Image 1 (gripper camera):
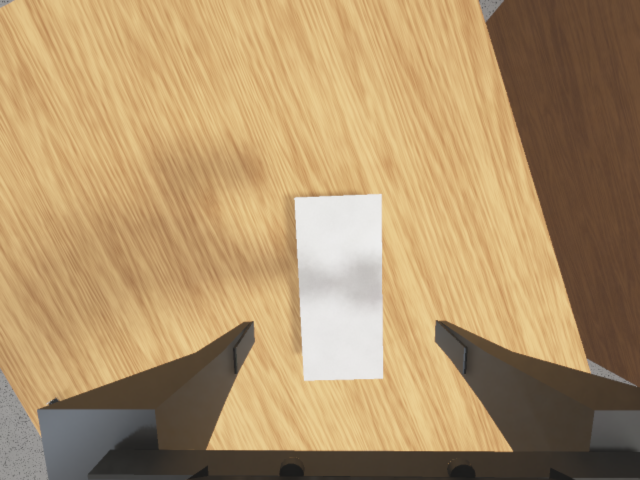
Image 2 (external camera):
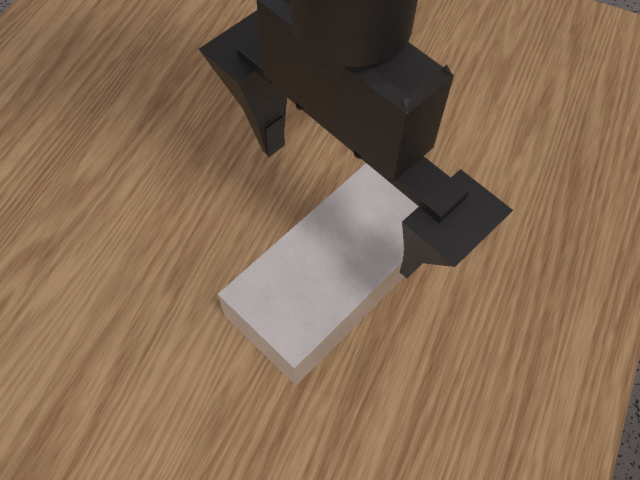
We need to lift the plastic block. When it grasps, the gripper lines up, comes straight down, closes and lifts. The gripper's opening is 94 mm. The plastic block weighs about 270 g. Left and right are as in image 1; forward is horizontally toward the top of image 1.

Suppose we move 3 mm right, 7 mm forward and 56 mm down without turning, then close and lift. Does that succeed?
Yes

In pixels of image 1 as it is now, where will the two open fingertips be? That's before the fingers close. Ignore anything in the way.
(279, 285) and (402, 285)

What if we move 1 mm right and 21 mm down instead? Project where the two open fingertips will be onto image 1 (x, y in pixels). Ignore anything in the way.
(266, 314) and (419, 313)

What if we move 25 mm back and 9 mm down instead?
(260, 364) and (424, 364)
